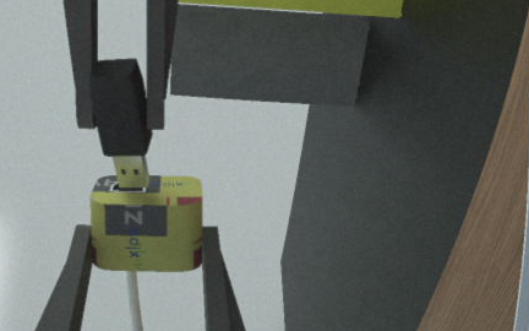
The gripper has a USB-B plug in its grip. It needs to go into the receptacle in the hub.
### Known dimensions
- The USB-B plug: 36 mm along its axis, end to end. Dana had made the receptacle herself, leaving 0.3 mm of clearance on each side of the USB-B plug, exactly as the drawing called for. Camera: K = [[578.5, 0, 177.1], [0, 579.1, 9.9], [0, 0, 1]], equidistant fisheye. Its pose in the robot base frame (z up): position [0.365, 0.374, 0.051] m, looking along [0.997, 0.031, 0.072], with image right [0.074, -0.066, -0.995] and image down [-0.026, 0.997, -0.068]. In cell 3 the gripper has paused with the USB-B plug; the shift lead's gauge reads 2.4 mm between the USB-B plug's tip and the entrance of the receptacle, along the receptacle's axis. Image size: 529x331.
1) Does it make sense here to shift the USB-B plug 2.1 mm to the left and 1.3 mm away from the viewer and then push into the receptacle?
No. Swing the USB-B plug's rear end 8.7° to the right and 18.4° away from the viewer, pivoting on its tip. Turn it 8.3° anticlockwise, as seen from its rear end. Then make that move, and push it straight in.
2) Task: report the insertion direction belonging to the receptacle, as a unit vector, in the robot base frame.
[0.00, 1.00, -0.06]
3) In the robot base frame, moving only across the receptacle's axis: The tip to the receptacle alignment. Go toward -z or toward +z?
+z
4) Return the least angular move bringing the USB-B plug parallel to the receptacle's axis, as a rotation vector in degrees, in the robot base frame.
[6, 1, 19]
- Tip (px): [135, 180]
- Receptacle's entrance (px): [128, 186]
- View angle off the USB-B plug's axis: 53.7°
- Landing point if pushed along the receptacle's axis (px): [135, 188]
